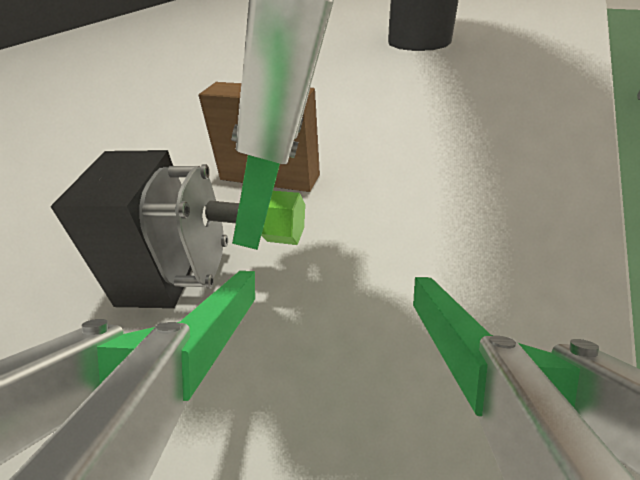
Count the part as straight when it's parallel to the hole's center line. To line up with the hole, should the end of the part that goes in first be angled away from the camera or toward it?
toward
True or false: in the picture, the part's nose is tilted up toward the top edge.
True
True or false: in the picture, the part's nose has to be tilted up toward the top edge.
False
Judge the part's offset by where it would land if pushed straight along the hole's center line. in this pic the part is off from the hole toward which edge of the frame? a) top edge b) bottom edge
a
